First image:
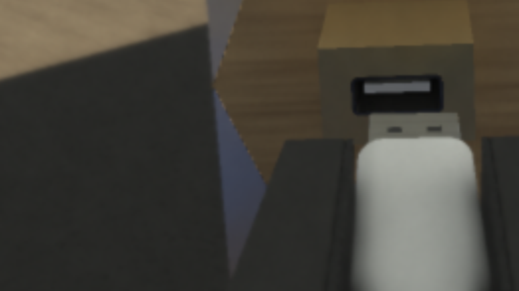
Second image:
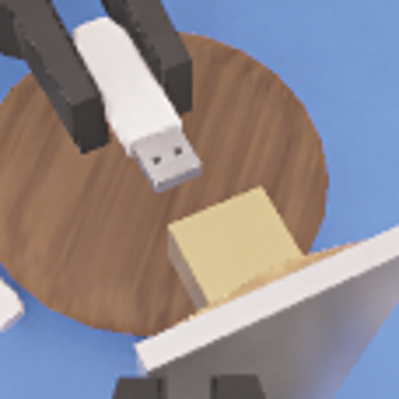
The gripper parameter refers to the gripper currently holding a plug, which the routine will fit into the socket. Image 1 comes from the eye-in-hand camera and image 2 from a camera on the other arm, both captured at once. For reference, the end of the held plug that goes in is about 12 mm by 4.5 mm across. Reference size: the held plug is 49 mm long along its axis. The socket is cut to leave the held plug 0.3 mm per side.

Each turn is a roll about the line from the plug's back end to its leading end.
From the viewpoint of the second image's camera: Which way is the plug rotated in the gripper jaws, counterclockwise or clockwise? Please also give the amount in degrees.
0.0°
